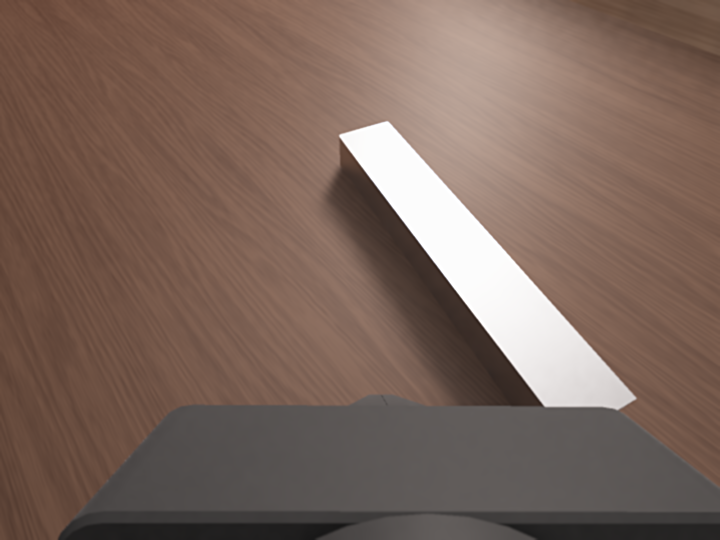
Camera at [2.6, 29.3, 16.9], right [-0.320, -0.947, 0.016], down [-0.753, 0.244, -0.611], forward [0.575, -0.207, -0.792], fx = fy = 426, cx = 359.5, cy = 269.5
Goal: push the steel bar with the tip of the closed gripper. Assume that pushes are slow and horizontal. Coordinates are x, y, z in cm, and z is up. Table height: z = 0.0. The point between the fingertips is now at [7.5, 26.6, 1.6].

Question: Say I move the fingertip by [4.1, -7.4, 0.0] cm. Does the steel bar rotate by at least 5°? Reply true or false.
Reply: true
